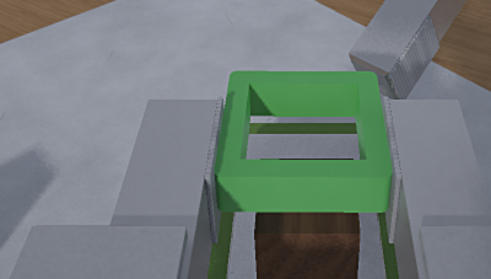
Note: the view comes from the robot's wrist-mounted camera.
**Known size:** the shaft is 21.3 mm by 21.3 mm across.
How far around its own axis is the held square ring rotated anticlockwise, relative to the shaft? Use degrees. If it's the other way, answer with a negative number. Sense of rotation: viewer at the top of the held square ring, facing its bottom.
0
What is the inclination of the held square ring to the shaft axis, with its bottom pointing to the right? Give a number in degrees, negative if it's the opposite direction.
0
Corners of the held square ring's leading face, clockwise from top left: (232, 103), (373, 104), (389, 213), (216, 212)
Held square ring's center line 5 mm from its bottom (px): (303, 134)
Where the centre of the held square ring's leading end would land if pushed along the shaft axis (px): (303, 193)
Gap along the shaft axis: 11.5 mm
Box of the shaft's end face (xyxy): [254, 158, 360, 233]
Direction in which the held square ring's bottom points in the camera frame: [-0.01, 0.86, 0.52]
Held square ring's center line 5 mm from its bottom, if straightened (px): (303, 134)
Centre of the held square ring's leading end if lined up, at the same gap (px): (307, 153)
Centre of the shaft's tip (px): (307, 193)
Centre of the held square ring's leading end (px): (303, 153)
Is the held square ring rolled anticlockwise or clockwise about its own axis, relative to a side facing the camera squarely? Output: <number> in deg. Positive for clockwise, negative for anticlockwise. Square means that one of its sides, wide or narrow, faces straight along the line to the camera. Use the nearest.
0
